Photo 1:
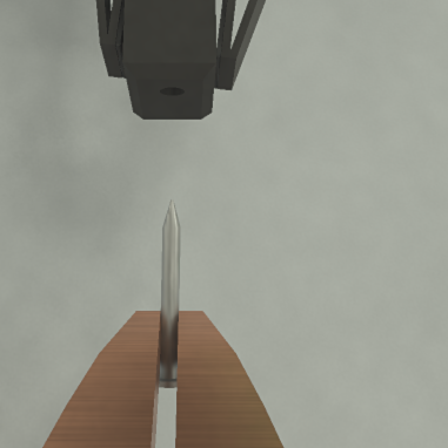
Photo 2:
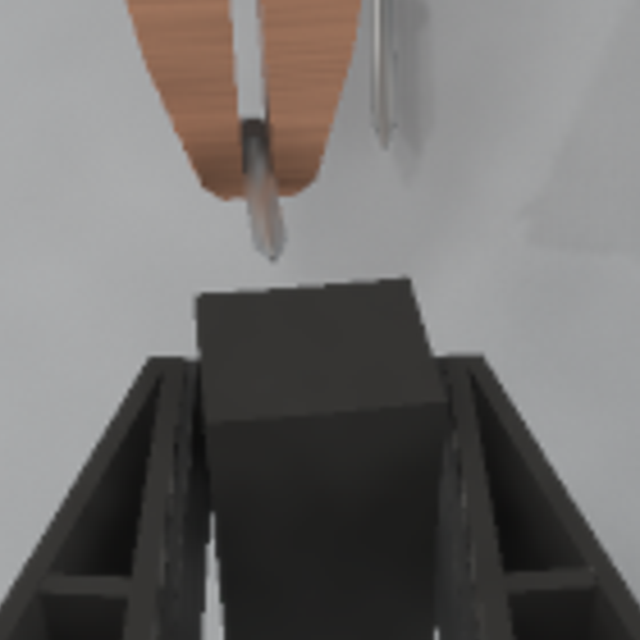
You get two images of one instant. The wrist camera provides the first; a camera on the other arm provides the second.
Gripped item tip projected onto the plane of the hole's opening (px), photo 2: [297, 398]
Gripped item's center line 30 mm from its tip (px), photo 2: [252, 150]
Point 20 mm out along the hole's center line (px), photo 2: [271, 208]
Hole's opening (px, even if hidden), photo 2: [297, 353]
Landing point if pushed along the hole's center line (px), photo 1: [173, 100]
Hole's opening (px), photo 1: [172, 91]
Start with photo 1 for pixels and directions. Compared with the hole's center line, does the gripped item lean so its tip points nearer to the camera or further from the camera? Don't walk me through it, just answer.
Nearer
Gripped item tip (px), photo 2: [273, 261]
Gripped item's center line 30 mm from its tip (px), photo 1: [168, 375]
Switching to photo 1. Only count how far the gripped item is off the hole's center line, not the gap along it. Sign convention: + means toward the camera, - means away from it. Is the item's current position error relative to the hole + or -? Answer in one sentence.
The error is -.
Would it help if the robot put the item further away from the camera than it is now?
No
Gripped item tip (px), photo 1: [172, 200]
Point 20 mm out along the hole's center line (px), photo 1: [170, 202]
